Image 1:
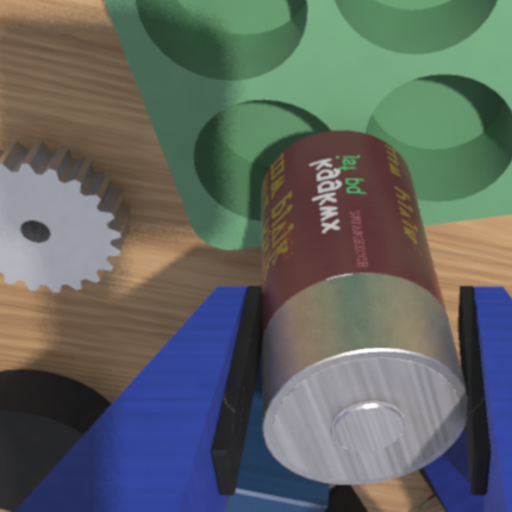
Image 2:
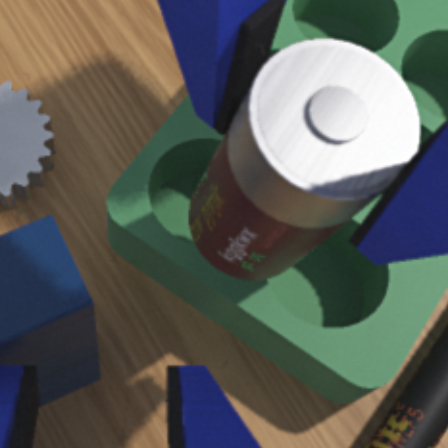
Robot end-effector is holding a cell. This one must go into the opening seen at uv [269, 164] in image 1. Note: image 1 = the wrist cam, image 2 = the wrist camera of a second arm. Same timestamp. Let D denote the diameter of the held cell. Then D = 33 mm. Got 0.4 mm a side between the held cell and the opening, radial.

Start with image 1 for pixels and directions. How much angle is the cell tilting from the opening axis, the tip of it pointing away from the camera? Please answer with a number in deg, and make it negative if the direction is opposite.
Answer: 1
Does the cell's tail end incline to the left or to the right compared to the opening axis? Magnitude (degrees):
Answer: Right, 7°
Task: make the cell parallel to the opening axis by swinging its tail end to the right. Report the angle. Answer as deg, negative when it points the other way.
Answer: -7
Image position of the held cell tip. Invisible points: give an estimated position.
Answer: [337, 192]
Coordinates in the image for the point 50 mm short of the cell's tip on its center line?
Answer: [360, 369]
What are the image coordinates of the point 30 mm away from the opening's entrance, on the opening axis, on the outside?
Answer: [251, 253]
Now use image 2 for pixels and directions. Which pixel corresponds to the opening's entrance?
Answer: [208, 190]
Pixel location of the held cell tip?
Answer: [249, 220]
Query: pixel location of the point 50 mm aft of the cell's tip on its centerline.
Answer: [315, 140]
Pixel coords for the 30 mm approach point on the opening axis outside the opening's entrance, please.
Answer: [222, 135]
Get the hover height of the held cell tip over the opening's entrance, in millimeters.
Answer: 7.8 mm
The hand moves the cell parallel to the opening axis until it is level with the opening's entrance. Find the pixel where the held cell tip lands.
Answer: [244, 232]
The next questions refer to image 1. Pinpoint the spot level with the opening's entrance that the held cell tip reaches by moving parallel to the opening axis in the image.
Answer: [339, 171]
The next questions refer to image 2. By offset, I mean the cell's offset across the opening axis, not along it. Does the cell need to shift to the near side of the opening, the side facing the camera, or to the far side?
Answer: far
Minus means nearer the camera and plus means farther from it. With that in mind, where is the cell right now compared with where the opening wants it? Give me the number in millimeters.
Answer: -8.7 mm
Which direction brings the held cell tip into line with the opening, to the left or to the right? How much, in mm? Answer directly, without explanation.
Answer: Left, 13.1 mm
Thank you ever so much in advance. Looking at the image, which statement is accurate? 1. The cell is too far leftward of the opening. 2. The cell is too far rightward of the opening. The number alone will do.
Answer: 2
